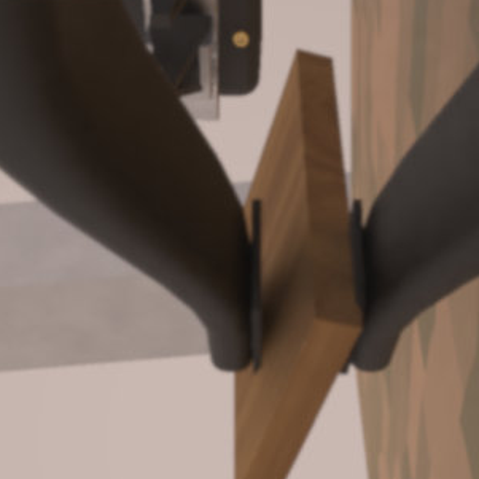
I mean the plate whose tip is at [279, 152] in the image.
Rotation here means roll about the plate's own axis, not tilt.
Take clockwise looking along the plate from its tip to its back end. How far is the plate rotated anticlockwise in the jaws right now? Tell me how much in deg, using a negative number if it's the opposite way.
16
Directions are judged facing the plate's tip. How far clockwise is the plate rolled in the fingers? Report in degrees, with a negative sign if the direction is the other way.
-16
